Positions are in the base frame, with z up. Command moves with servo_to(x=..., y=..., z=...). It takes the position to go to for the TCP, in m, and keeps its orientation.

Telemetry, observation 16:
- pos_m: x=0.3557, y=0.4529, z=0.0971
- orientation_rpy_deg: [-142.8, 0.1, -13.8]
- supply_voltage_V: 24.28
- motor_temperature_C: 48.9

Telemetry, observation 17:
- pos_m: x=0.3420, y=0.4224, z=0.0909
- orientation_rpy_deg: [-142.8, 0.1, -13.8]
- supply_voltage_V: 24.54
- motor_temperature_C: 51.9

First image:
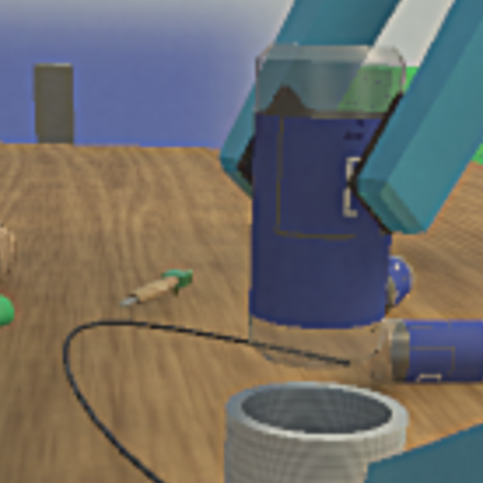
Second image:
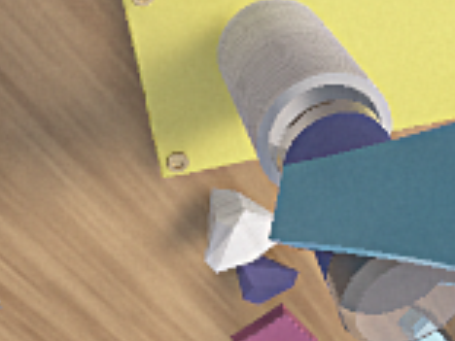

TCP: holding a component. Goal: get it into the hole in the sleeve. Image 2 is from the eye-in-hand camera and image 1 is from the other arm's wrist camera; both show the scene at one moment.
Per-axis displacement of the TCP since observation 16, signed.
x=-0.0137, y=-0.0305, z=-0.0062
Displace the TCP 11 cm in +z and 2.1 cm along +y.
servo_to(x=0.3420, y=0.4434, z=0.2009)
